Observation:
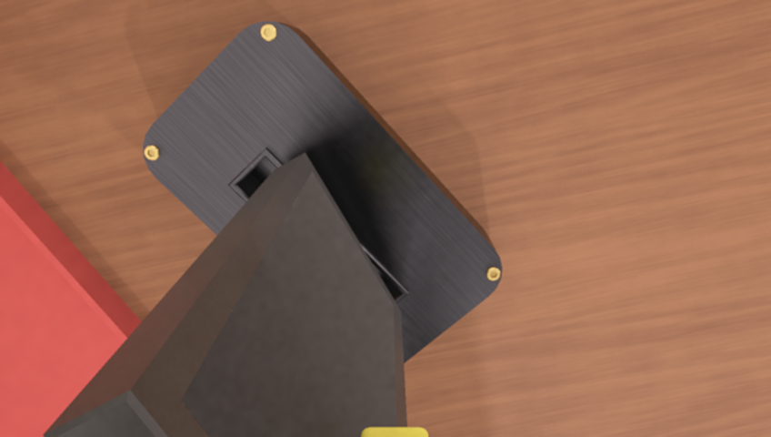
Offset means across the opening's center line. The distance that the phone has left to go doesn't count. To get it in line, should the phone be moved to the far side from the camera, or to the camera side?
To the far side from the camera, 3.0 mm.
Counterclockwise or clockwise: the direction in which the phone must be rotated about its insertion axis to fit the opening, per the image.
counterclockwise
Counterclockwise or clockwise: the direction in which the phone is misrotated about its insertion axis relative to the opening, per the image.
clockwise
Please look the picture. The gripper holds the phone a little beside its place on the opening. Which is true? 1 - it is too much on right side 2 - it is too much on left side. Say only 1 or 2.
1
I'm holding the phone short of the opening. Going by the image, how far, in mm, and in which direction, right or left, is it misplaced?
5.8 mm, right
